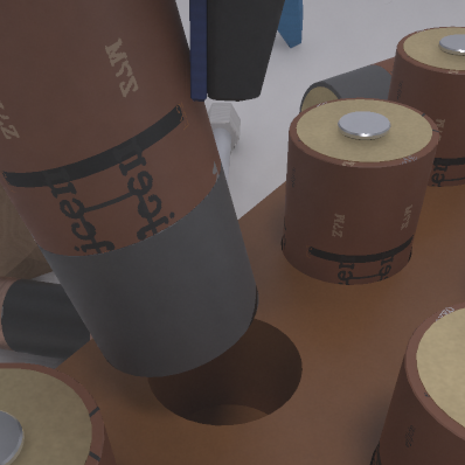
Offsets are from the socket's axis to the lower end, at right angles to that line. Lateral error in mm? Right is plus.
-8.8 mm

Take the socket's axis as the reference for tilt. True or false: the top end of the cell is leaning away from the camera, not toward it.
True

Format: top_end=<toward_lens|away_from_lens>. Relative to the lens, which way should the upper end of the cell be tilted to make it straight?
top_end=toward_lens

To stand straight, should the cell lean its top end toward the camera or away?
toward

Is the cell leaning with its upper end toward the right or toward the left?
Its upper end is leaning toward the left.
